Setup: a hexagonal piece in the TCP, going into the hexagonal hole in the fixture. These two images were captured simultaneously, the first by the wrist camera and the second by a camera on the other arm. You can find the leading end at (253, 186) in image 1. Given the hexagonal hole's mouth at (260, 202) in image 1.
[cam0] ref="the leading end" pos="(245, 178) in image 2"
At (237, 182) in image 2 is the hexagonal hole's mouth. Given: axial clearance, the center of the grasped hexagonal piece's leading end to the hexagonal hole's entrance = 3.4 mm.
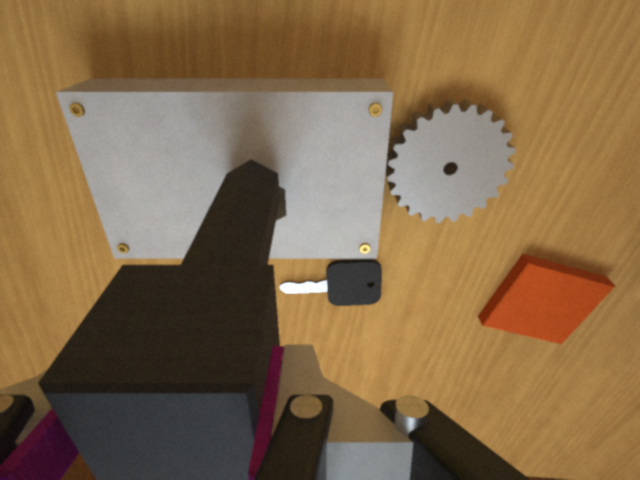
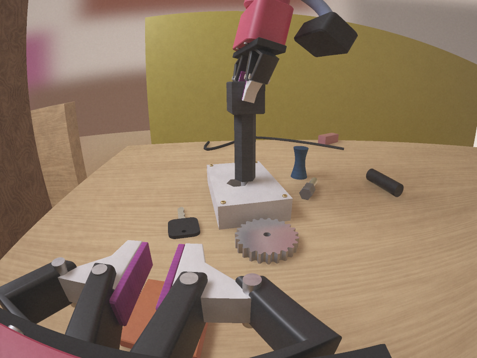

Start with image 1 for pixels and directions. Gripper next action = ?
Move the hexagonal piece 0.0039 m right and 0.0073 m farther from the camera. Then push it straight in.

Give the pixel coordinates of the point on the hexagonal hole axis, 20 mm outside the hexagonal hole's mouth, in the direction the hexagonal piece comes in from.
(252, 229)

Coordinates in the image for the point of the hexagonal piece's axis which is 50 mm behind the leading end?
(226, 270)

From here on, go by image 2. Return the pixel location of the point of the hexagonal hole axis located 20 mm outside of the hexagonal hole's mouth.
(237, 163)

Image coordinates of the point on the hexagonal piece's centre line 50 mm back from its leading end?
(245, 129)

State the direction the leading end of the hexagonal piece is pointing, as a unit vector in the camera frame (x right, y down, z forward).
[0.01, 0.93, 0.37]

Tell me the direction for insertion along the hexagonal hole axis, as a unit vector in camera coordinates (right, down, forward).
[0.01, 0.93, 0.37]

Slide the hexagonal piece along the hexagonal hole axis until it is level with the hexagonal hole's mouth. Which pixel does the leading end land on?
(245, 181)

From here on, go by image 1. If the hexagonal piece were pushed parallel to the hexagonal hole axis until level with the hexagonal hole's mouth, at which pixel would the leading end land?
(255, 183)

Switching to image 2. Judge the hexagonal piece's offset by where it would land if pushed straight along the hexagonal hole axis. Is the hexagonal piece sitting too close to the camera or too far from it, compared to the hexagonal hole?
Too far

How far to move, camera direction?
2.9 mm toward the camera.

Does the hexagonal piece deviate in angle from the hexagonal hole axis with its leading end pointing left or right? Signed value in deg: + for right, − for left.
0

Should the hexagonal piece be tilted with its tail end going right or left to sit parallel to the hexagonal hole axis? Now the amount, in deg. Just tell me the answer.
0 deg
